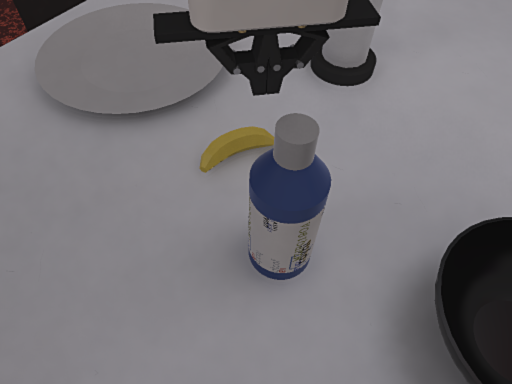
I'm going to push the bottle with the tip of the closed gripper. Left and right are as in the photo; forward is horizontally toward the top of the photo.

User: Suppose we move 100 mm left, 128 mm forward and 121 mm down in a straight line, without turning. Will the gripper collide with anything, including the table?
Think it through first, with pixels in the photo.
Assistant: Path of the gripper's tip: (264, 88) to (170, 101)
Height above the table: 164 mm to 43 mm
Nothing is in the way.
Answer: No
